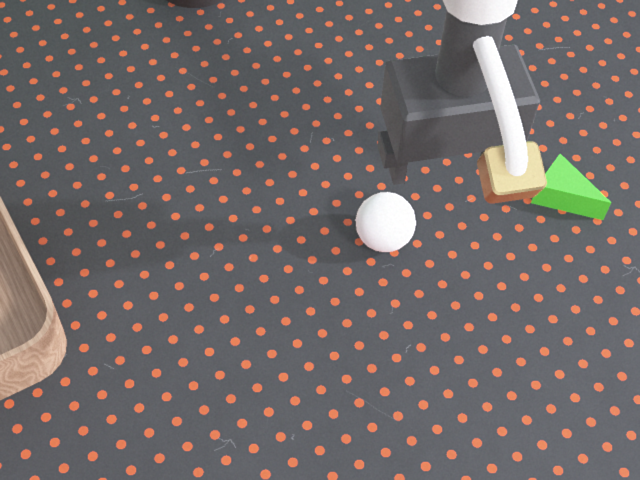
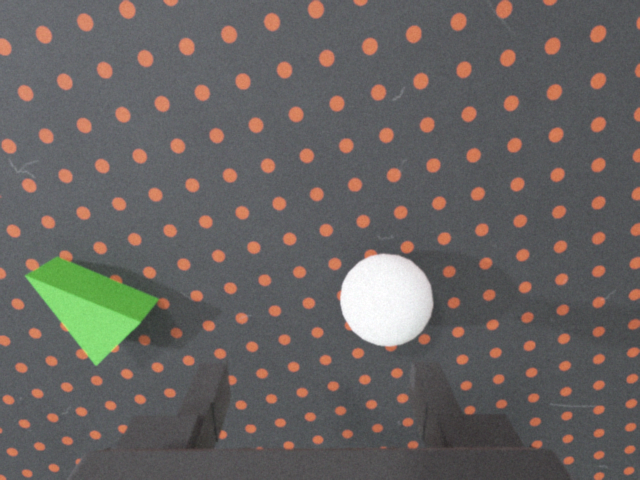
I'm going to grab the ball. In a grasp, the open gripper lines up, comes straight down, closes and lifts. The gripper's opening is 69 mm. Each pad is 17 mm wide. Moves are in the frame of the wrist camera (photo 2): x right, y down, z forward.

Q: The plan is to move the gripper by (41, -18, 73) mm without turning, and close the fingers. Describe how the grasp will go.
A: It's held firmly, and lifts cleanly.

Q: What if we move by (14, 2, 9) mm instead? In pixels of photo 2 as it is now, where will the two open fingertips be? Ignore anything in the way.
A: (268, 376) and (438, 375)

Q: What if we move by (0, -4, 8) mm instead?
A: (234, 361) and (405, 360)

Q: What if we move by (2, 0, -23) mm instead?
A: (219, 405) and (434, 405)

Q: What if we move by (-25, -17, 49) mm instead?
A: (203, 310) and (338, 309)
